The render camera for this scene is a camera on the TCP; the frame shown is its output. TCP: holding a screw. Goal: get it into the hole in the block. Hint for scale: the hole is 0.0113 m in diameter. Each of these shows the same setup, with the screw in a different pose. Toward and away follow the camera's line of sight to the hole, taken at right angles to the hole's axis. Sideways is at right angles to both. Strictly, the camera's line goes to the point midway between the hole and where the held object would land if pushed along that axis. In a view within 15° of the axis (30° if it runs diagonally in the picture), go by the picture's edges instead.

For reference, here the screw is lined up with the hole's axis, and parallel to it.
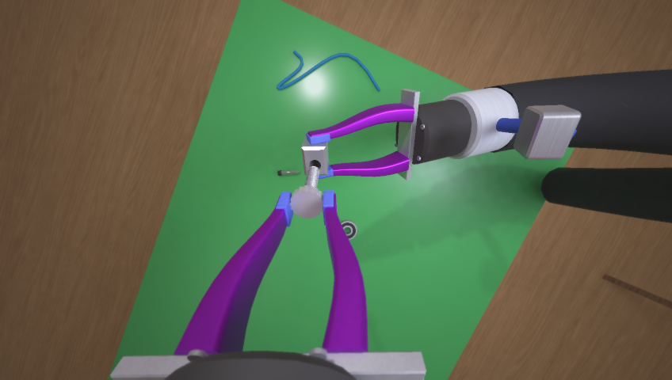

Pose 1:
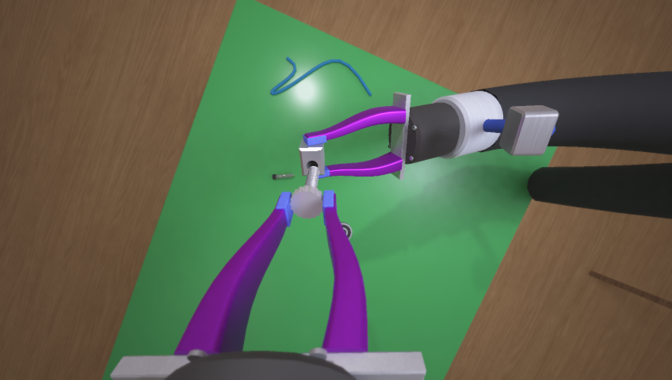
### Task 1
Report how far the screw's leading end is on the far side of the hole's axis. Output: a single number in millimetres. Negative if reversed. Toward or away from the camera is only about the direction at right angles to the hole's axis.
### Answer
-3

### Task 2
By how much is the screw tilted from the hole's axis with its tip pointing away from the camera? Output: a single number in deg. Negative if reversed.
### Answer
-2
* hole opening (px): (312, 166)
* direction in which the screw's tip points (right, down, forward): [0.01, -0.52, 0.86]
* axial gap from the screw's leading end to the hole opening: 18 mm

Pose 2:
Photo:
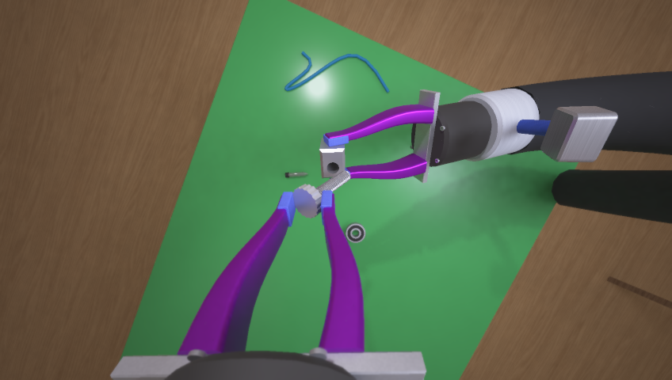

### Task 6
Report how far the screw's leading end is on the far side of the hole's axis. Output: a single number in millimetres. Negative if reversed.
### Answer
1

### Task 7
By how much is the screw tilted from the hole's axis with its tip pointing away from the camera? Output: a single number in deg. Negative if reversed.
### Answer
1
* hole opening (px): (332, 168)
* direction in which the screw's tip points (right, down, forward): [0.57, -0.41, 0.71]
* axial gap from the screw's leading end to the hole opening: 13 mm

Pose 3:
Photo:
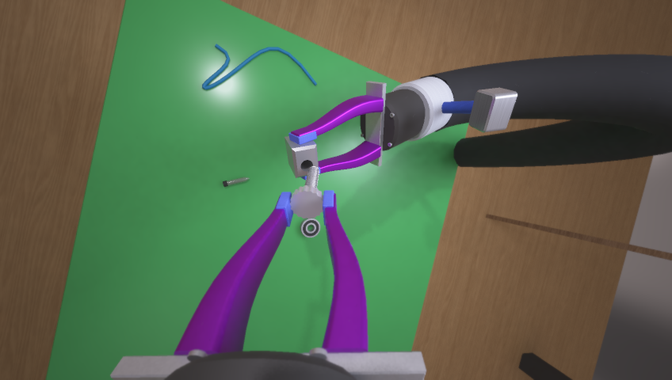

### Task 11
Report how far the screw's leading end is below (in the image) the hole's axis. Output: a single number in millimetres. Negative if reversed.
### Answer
4
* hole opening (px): (306, 165)
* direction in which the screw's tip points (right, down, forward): [0.01, -0.52, 0.86]
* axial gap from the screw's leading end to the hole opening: 5 mm

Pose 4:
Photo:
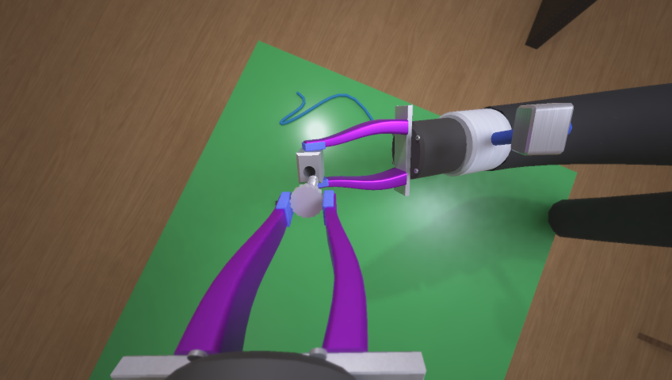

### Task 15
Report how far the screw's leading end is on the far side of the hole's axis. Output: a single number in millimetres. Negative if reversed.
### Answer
5
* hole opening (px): (309, 172)
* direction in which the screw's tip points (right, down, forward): [-0.01, -0.33, 0.95]

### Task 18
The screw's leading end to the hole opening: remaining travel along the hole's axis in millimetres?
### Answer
Can't tell exactly at this size: roughly 0 to 11 mm. A closer look would settle it.

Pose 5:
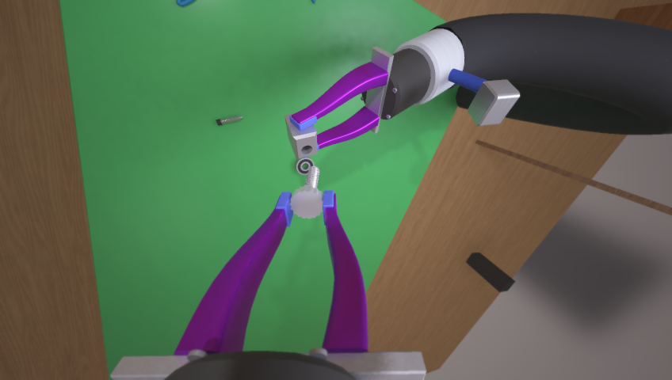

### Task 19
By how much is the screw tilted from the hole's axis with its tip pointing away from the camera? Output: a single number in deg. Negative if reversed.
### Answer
29
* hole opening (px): (306, 149)
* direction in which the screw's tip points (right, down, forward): [0.01, -0.52, 0.86]
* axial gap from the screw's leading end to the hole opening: 27 mm

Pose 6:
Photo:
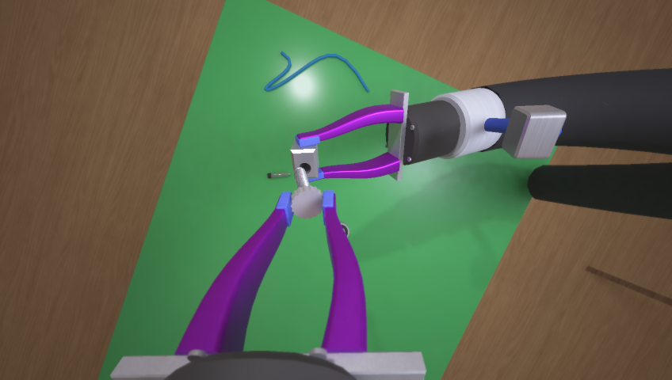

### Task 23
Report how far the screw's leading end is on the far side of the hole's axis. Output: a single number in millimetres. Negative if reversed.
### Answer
1

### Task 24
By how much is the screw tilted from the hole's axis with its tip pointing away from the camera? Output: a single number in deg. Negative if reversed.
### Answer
4
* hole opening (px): (304, 168)
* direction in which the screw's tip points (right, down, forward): [-0.24, -0.49, 0.84]
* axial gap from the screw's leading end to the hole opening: 7 mm

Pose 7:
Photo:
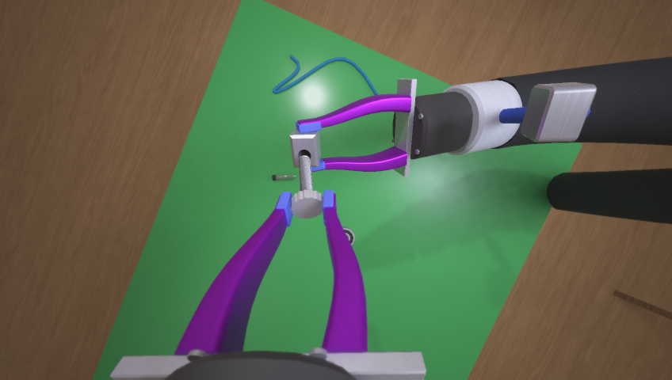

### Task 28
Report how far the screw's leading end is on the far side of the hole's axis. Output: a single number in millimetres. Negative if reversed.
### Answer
2

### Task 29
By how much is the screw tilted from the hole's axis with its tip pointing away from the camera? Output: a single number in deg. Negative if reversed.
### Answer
-15
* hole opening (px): (304, 155)
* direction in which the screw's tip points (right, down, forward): [-0.14, -0.73, 0.67]
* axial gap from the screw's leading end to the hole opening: 3 mm
